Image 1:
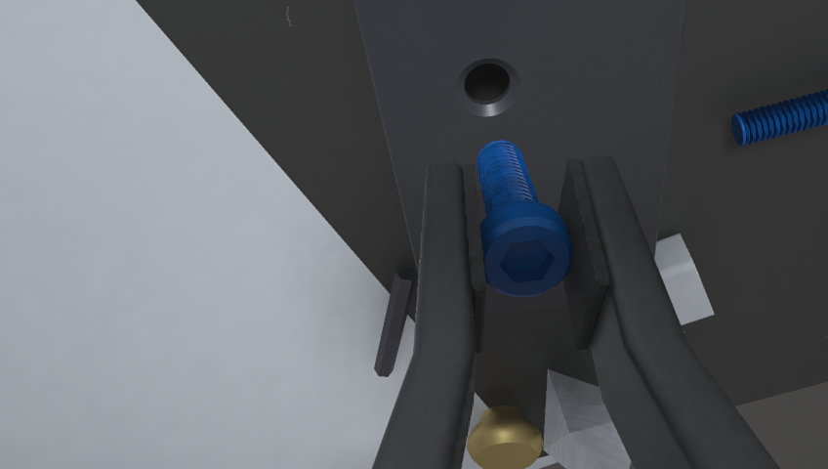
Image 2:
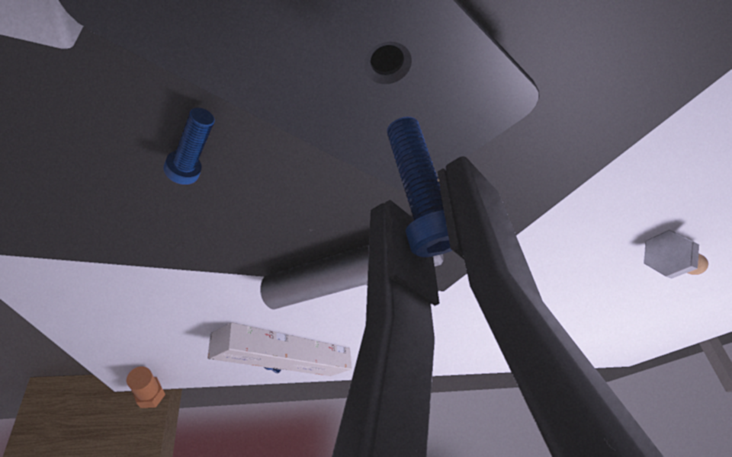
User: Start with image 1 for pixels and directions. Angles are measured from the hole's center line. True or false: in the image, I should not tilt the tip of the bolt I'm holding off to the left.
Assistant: True
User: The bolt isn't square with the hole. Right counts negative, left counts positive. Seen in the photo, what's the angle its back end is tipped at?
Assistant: -2°
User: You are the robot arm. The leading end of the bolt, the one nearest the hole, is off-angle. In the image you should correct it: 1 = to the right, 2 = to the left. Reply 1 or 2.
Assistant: 1
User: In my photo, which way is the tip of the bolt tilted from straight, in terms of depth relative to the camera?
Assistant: Away from the camera
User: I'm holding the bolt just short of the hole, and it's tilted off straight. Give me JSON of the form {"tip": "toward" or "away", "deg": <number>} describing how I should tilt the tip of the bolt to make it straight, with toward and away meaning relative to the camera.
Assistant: {"tip": "toward", "deg": 11}
